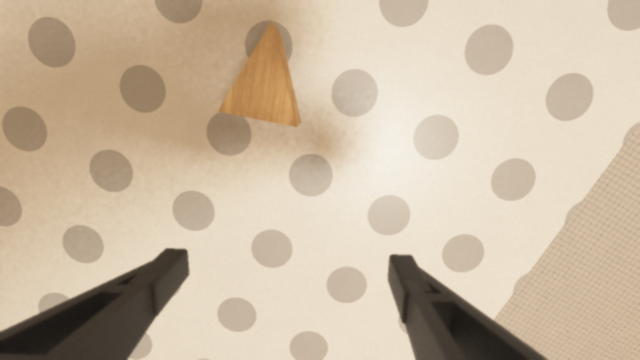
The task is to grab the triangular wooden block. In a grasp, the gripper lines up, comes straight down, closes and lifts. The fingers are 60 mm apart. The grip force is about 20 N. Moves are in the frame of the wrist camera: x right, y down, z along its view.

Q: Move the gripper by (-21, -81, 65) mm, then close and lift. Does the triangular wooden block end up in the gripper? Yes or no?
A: Yes
